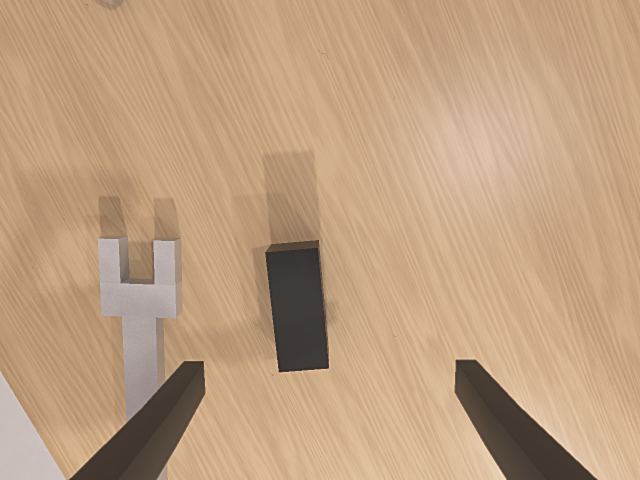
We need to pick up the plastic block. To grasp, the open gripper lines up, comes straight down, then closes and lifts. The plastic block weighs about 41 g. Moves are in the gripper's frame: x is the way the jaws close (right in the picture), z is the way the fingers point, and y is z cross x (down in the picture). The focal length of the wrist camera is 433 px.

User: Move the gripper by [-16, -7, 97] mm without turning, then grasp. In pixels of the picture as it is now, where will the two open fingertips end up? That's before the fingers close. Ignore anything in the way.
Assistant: [223, 283] and [375, 282]

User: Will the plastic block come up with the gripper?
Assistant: Yes.
